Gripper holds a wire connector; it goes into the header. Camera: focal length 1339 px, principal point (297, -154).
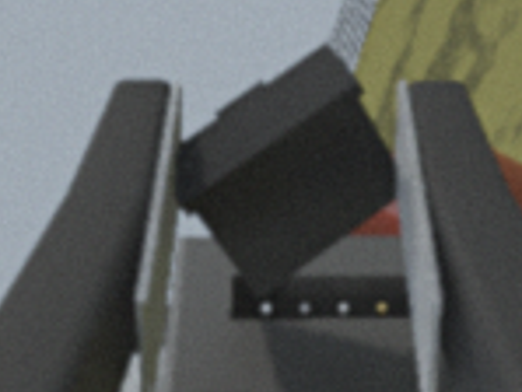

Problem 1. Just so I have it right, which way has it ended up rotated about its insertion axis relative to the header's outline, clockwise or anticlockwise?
Anticlockwise

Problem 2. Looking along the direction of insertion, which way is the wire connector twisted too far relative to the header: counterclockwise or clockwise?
counterclockwise

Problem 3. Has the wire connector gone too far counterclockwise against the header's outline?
Yes

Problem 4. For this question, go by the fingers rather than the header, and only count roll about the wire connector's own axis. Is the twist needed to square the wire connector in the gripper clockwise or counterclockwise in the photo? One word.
clockwise

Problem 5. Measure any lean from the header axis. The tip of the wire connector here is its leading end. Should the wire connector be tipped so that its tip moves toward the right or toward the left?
Its tip should move toward the left.

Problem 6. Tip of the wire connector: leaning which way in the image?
Right

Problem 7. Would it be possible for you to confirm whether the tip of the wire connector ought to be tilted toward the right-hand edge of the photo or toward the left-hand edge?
It ought to be tilted toward the left-hand edge.

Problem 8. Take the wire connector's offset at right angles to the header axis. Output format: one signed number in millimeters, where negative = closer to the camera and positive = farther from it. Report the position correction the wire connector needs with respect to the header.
-2

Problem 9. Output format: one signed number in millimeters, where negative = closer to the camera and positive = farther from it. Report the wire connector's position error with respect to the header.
2

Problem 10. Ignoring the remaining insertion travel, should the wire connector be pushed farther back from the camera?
No.

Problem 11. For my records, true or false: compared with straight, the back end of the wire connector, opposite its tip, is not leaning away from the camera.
True

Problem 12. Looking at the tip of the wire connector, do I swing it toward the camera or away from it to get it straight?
Toward
